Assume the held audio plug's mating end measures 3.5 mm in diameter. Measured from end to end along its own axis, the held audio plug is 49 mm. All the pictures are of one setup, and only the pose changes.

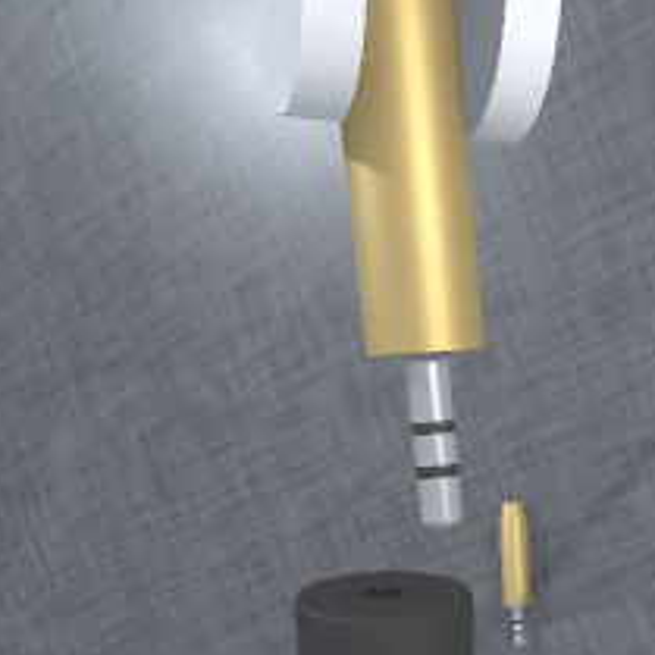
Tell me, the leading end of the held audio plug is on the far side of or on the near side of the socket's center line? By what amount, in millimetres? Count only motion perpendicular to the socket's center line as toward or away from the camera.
2.9 mm to the near side

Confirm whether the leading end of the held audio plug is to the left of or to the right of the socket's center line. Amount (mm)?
5.2 mm right

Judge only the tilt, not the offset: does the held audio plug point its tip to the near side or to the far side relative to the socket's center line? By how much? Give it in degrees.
5° to the near side
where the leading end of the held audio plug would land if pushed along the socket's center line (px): (444, 601)

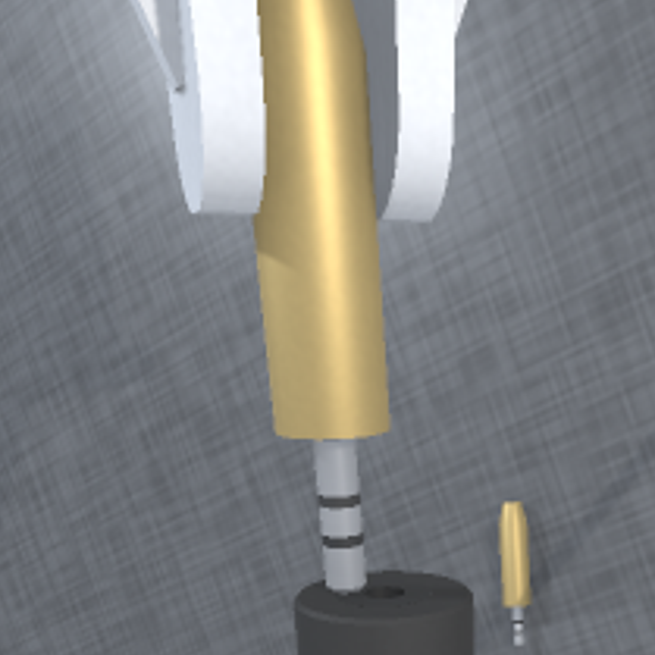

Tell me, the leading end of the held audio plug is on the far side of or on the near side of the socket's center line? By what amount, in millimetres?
1.1 mm to the far side

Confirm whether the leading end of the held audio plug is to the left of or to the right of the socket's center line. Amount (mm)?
3.3 mm left

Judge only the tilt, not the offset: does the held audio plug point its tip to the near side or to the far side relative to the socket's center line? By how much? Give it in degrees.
1° to the far side
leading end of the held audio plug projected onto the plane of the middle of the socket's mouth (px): (347, 591)

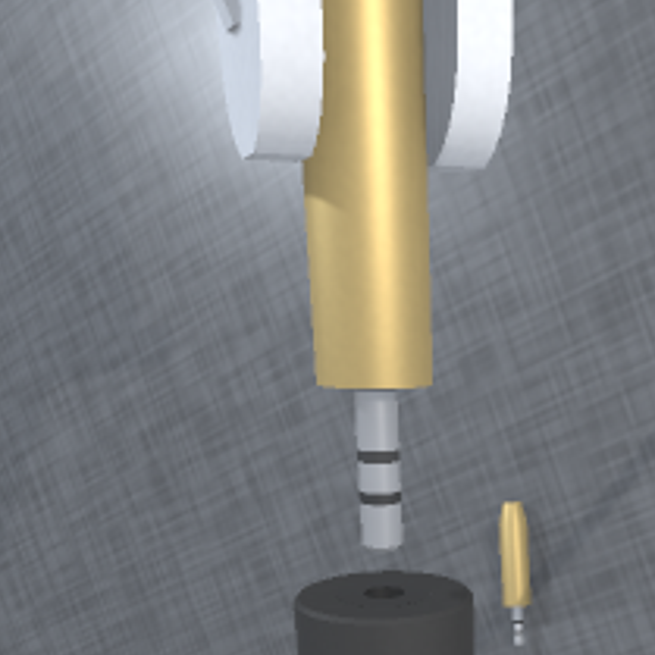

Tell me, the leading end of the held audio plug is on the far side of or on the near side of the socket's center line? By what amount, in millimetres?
0.1 mm to the near side

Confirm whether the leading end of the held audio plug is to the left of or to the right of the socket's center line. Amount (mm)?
0.0 mm

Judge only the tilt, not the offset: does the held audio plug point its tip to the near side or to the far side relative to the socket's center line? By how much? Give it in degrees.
0°
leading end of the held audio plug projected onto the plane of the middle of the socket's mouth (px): (384, 593)

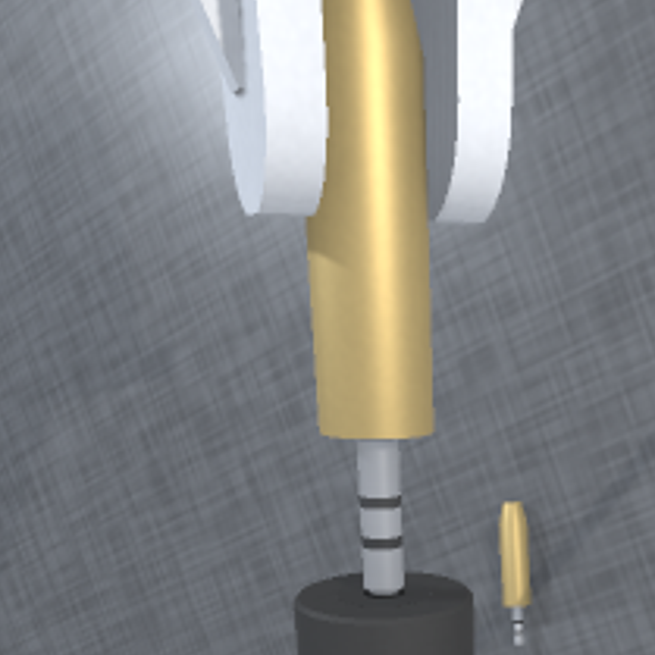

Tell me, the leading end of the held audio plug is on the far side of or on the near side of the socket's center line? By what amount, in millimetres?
0.0 mm

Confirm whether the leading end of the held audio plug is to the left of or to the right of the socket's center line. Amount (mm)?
0.0 mm

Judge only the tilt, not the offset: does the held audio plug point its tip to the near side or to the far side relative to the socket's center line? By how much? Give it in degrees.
0°
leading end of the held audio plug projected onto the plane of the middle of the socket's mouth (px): (384, 593)

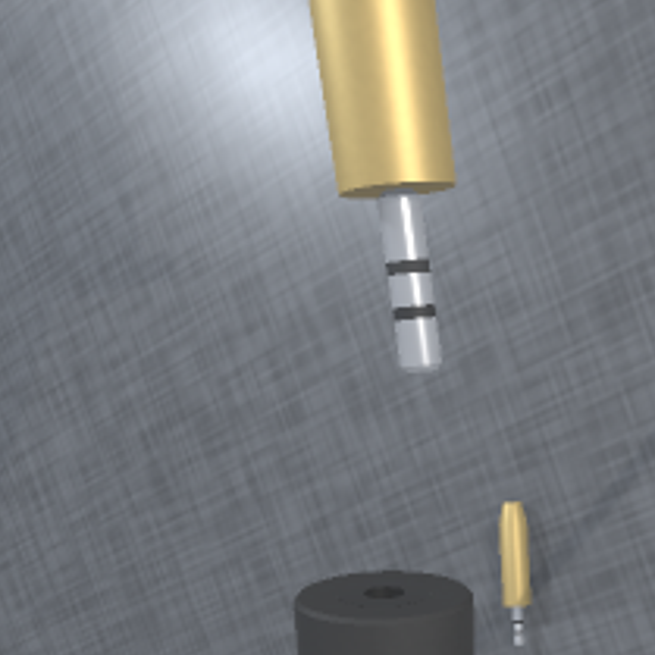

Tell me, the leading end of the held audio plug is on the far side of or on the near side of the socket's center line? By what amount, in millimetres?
2.2 mm to the far side

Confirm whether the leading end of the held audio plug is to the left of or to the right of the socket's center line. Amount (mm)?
4.0 mm right

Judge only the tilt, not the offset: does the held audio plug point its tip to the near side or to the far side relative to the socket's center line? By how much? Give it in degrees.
2° to the near side
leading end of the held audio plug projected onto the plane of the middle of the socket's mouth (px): (428, 585)

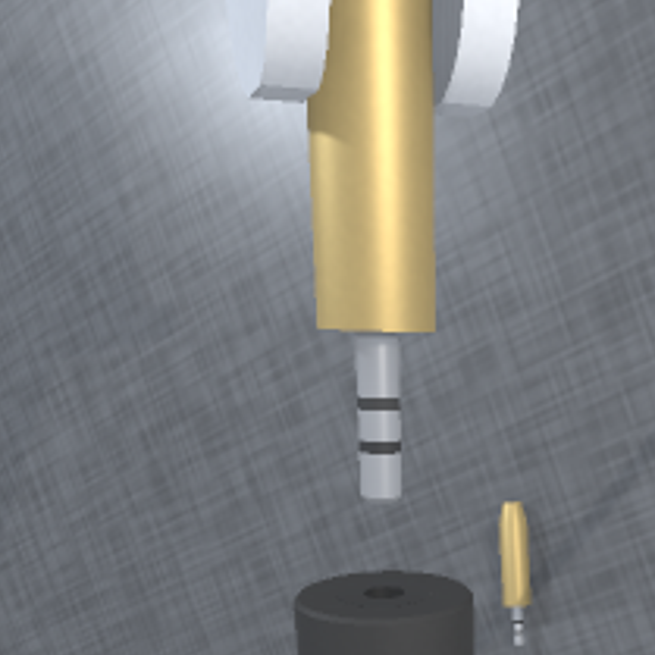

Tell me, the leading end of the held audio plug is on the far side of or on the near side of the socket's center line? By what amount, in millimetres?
0.0 mm

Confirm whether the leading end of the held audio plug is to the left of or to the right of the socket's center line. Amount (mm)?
0.1 mm right

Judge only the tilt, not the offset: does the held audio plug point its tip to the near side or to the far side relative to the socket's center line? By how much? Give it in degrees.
1° to the near side
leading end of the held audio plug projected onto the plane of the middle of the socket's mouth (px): (385, 593)

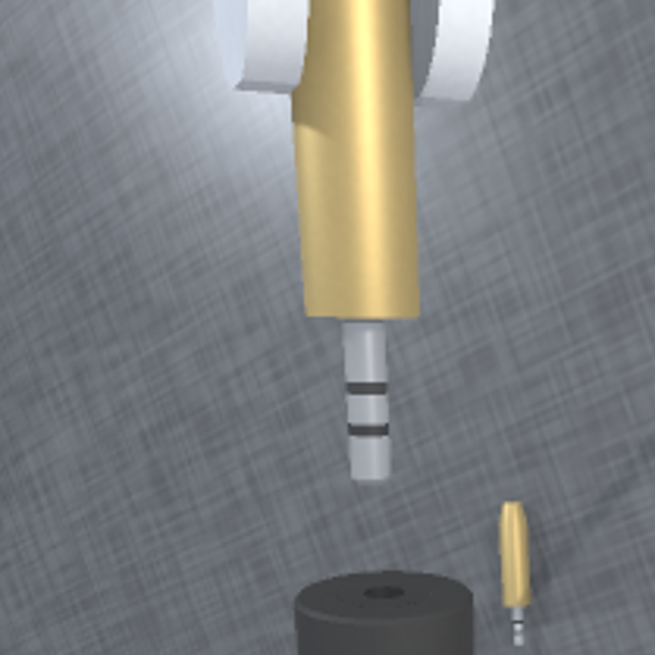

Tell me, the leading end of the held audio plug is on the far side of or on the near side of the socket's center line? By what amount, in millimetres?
3.9 mm to the far side

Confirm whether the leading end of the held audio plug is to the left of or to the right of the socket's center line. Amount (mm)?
0.7 mm left

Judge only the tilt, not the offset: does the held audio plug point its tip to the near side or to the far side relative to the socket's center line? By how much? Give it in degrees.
0°
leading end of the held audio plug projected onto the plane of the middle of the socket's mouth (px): (376, 581)

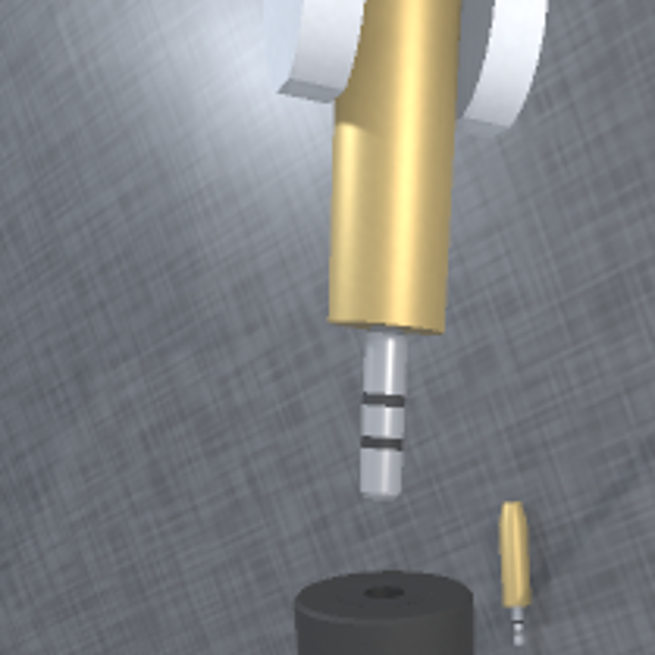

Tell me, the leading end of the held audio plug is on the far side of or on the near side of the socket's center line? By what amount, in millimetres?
0.1 mm to the far side

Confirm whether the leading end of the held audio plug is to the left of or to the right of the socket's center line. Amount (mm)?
0.0 mm

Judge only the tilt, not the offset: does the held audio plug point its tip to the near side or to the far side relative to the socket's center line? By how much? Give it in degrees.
6° to the near side
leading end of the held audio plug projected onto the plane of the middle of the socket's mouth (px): (384, 592)
